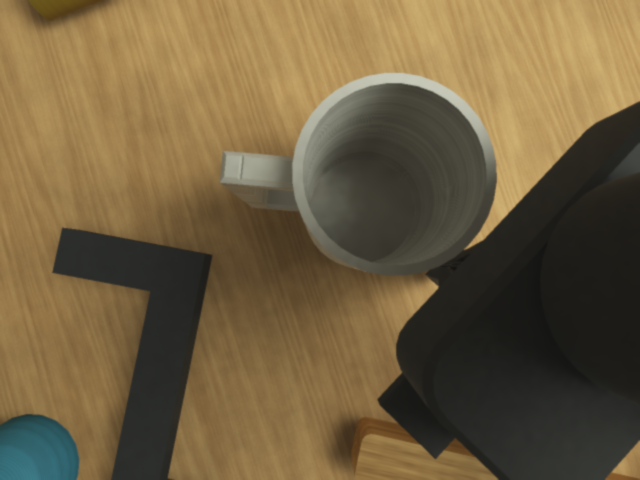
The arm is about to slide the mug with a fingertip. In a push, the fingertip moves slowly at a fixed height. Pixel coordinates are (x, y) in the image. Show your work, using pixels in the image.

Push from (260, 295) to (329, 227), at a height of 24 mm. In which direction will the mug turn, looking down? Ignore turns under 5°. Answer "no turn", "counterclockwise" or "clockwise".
Center of mass: (357, 198)
Looking along the push, its line passes 1 mm left of the center of mass.
That leaves almost no lever to turn it.
Answer: no turn
